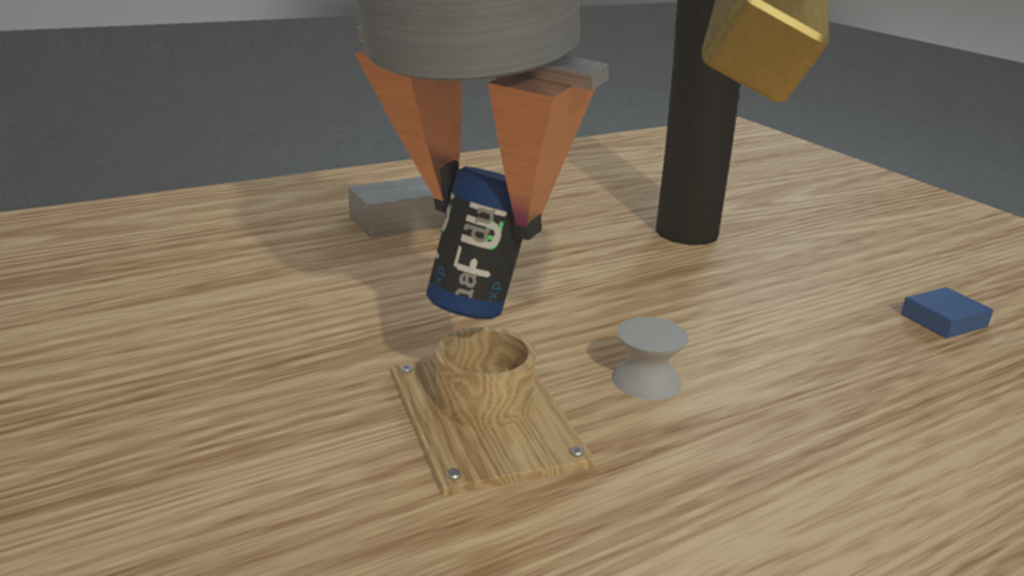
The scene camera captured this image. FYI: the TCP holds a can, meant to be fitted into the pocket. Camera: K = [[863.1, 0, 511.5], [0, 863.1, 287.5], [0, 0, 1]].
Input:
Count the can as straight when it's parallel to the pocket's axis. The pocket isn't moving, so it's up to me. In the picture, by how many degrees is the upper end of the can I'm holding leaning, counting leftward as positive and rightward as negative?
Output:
-13.1°

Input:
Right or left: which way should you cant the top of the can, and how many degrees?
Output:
Left, 13.1 degrees

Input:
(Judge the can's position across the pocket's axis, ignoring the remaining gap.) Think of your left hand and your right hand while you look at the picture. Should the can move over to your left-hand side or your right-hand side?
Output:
It should move over to the right-hand side.

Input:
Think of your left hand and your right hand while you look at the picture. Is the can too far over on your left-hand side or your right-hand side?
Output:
It's too far over on the left-hand side.

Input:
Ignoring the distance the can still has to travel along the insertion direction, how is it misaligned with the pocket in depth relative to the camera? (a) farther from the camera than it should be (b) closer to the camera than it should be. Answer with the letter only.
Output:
a

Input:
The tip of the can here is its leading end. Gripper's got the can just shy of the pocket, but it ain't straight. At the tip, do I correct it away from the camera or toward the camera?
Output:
Away
